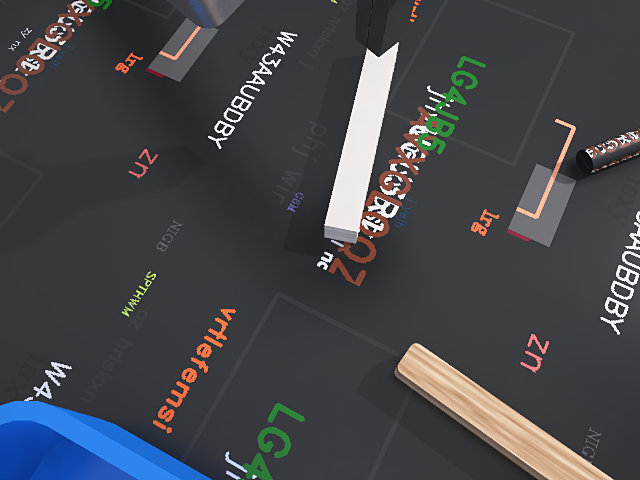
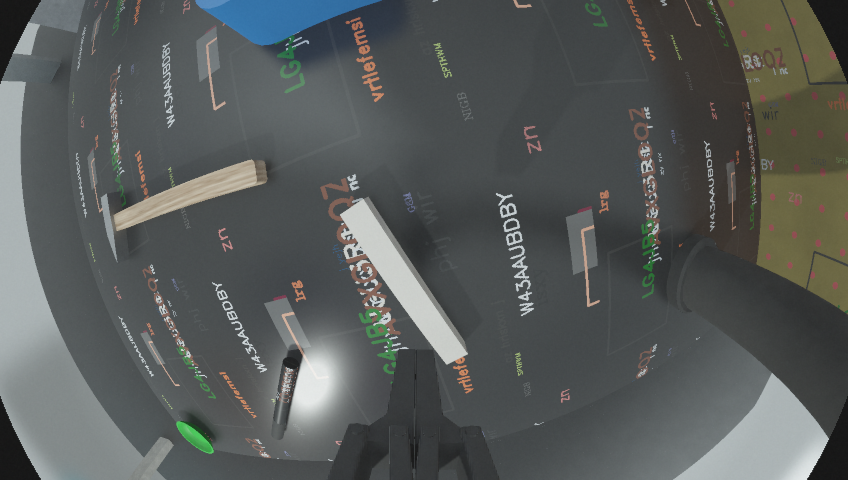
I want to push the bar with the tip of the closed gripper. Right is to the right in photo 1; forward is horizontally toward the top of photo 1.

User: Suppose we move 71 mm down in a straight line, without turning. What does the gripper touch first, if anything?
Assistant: The bar
